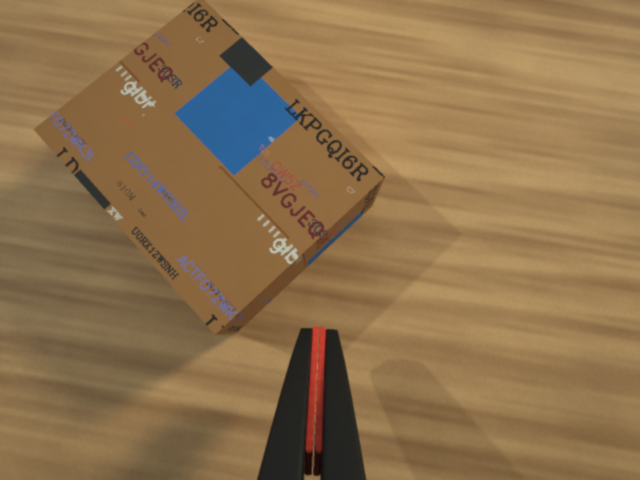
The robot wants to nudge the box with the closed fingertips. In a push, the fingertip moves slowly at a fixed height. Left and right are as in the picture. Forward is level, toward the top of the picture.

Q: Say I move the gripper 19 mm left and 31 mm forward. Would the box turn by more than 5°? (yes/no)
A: no

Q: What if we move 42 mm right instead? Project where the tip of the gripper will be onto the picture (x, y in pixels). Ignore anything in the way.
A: [489, 338]
